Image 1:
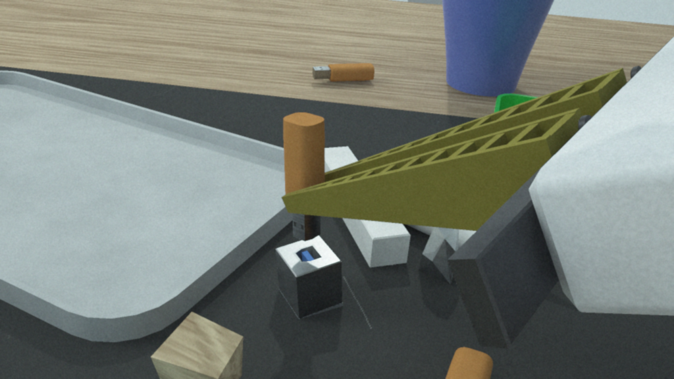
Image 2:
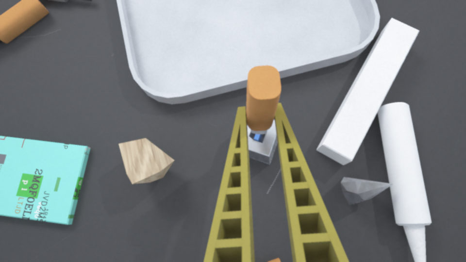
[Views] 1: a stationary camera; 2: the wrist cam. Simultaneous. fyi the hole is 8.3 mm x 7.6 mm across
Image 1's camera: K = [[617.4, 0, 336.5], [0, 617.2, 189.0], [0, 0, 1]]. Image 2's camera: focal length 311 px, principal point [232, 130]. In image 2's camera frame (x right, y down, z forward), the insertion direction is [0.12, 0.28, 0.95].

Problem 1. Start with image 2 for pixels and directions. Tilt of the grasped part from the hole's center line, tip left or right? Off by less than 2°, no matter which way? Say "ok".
left
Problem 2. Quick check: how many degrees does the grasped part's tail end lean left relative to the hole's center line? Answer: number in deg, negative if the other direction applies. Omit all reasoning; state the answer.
-6
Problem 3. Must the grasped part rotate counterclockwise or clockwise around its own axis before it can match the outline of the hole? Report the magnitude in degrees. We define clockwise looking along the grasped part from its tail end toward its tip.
clockwise, 24°
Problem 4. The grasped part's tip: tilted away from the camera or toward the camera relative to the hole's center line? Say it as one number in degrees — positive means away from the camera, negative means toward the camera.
-2
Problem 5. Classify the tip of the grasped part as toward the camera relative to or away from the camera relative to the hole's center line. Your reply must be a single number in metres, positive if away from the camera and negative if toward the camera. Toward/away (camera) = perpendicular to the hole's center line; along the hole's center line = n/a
0.0010
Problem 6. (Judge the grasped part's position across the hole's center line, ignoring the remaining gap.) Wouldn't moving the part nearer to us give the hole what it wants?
Yes
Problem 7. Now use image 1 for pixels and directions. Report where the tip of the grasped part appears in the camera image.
[305, 235]
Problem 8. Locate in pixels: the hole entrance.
[307, 254]
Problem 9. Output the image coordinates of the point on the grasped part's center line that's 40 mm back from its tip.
[303, 132]
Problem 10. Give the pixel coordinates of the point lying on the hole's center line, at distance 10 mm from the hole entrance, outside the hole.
[306, 232]
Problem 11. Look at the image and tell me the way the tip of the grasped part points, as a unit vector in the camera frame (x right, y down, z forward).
[-0.01, 0.90, 0.44]
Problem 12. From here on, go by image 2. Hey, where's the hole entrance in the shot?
[257, 133]
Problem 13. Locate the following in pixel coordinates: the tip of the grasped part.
[257, 126]
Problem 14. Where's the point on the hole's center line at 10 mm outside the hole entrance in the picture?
[257, 127]
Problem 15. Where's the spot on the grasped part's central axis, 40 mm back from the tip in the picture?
[263, 88]
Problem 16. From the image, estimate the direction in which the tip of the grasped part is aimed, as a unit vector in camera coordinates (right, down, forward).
[0.03, 0.32, 0.95]
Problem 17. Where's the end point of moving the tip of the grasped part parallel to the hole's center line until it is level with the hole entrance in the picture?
[258, 131]
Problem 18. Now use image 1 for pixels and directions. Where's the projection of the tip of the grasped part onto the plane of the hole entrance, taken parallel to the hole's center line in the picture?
[306, 252]
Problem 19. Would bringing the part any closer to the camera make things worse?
No
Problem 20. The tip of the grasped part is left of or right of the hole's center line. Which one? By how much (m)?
left, 0.0005 m
